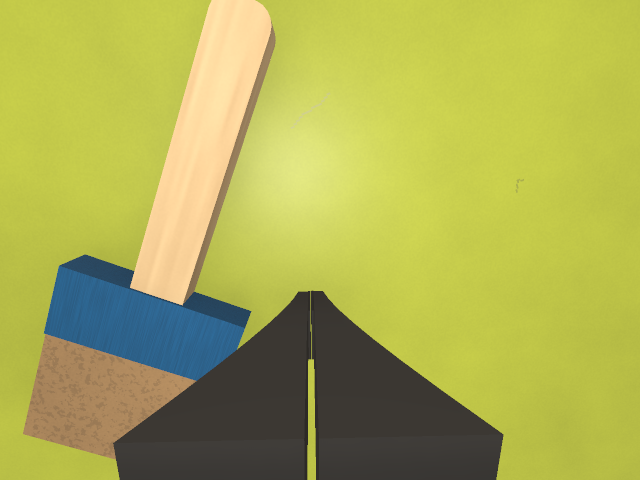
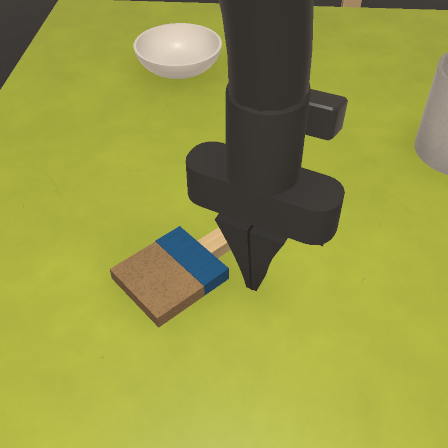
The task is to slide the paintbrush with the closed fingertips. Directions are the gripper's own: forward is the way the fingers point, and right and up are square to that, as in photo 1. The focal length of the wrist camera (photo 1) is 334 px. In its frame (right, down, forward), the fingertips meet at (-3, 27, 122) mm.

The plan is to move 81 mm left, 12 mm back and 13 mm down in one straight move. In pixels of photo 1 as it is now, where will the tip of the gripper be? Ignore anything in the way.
(69, 368)

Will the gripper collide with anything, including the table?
Yes
